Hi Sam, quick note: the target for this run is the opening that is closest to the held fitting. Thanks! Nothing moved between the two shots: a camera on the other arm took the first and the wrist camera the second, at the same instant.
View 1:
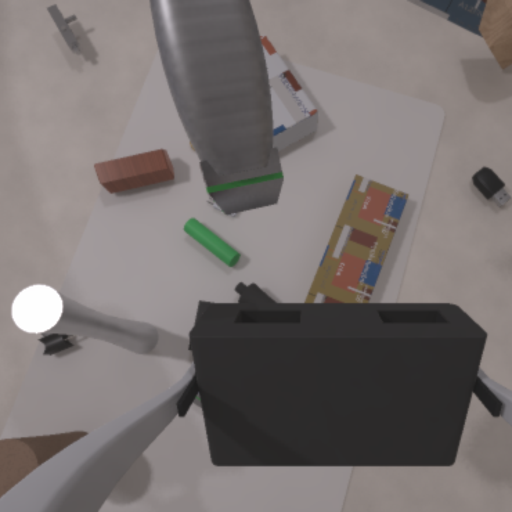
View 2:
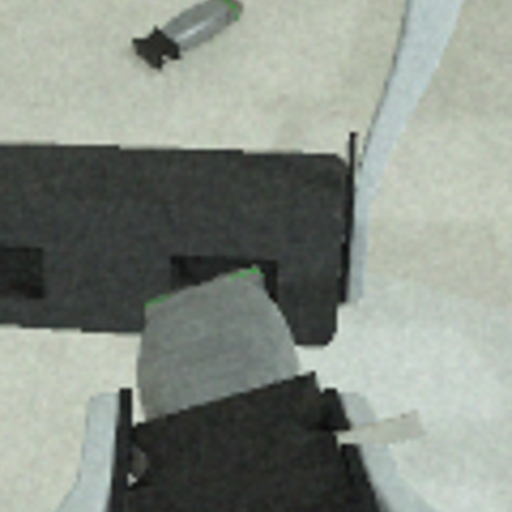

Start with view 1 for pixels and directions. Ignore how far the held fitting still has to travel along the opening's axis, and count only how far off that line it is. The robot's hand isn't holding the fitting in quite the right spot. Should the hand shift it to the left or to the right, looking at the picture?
It should shift it to the right.
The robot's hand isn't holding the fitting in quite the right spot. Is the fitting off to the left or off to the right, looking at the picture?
It's off to the left.
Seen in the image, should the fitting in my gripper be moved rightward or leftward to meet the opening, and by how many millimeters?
Rightward, 2.8 mm
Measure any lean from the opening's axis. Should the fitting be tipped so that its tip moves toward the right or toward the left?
Its tip should move toward the left.
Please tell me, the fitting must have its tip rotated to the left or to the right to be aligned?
To the left.
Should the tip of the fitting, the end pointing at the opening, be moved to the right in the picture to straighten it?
No
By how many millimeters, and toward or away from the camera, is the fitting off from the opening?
7.6 mm toward the camera.
